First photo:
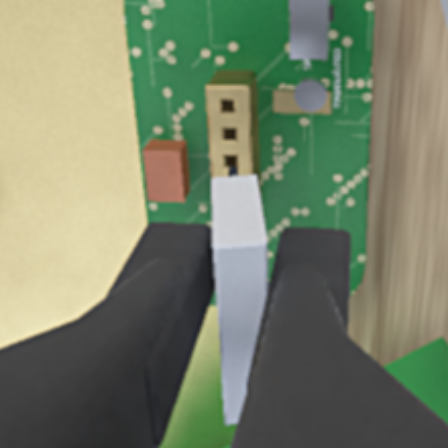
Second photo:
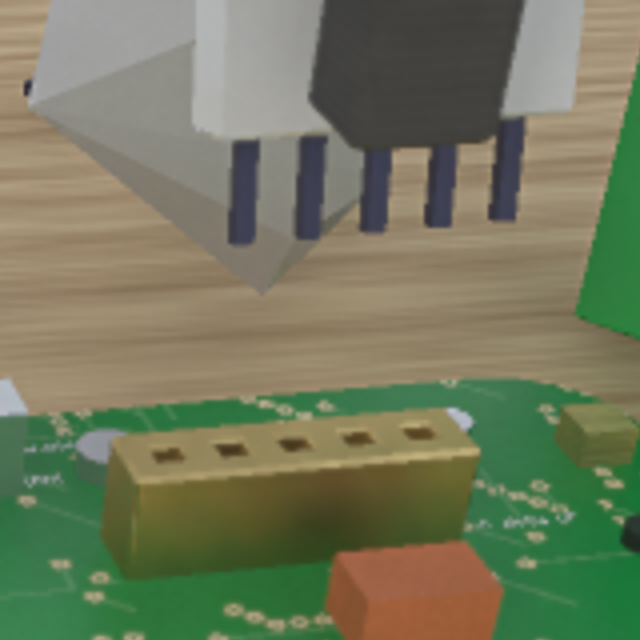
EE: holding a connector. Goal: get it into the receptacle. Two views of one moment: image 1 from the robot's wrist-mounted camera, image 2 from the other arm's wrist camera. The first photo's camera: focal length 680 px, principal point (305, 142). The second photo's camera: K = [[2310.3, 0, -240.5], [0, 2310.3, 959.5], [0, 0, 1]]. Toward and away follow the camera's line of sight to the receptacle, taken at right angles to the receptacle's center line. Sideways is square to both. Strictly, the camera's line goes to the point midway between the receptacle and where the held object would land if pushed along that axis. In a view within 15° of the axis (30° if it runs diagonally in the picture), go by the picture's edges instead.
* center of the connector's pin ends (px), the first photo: (236, 231)
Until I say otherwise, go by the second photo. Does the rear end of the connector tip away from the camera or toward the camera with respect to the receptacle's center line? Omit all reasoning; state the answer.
away
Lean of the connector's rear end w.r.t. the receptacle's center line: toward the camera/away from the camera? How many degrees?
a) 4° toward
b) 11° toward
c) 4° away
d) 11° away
d
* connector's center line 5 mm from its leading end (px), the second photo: (377, 161)
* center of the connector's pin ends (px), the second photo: (372, 231)
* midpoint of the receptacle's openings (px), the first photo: (230, 162)
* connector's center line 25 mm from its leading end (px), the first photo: (244, 333)
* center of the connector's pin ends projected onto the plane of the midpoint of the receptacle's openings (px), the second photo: (338, 415)
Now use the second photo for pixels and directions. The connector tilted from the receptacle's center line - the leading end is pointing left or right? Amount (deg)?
right, 6°
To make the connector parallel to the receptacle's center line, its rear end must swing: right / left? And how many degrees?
right, 6°
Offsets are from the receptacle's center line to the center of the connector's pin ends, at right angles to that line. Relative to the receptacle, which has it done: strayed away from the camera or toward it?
away
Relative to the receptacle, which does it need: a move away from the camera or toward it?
toward
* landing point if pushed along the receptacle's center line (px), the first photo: (251, 187)
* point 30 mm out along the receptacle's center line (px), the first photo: (189, 257)
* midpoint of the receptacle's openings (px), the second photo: (296, 441)
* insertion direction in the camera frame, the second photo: [0.00, 0.75, 0.66]
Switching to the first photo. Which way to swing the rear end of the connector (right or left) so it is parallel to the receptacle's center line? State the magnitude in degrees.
left, 11°
